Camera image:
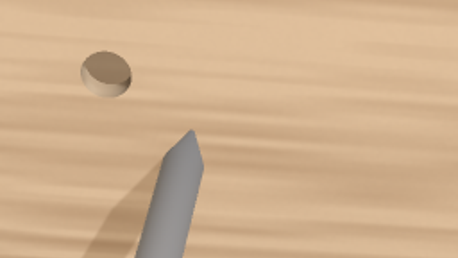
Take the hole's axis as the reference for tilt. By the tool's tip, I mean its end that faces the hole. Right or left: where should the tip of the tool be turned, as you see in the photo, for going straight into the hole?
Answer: left
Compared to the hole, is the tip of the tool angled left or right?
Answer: Right.
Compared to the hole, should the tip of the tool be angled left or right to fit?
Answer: Left.
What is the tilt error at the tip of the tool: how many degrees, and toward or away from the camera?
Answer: 3° toward the camera
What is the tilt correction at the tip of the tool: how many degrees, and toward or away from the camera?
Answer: 3° away from the camera
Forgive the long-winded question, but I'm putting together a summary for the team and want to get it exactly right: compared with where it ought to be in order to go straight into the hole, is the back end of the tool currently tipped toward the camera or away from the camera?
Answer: Away
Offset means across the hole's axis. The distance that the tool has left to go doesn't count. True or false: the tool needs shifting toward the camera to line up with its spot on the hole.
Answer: True
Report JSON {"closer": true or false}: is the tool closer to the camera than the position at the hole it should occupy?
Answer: {"closer": false}
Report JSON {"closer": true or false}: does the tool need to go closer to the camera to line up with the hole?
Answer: {"closer": true}
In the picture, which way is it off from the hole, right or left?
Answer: right
